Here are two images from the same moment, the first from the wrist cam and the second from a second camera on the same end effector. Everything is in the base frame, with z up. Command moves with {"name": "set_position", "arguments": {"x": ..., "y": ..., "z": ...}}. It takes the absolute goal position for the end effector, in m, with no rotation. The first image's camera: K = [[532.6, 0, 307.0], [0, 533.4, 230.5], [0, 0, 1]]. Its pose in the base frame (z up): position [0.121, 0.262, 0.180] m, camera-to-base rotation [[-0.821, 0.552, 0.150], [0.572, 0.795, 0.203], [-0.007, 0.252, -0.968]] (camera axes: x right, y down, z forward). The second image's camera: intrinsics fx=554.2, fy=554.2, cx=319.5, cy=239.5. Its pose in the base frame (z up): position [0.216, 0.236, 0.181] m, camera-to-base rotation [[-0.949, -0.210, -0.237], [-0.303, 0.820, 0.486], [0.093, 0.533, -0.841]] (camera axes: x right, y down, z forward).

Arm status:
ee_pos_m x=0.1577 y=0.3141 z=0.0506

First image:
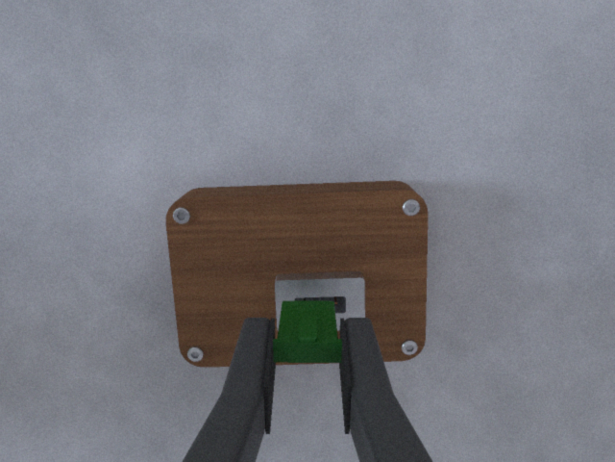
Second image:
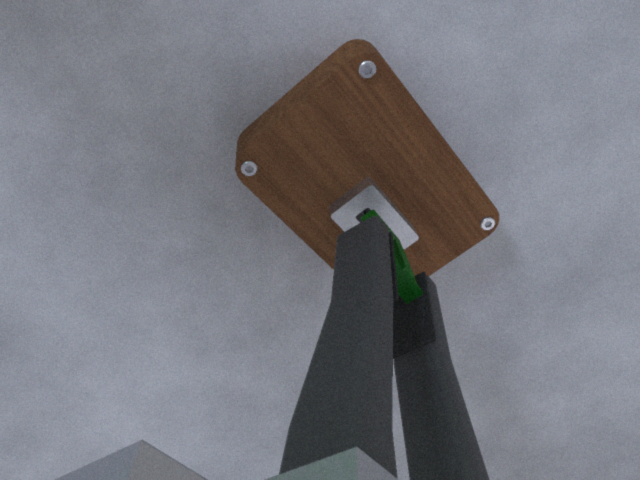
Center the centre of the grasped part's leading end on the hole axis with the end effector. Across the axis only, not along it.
{"name": "set_position", "arguments": {"x": 0.1561, "y": 0.3184, "z": 0.0506}}
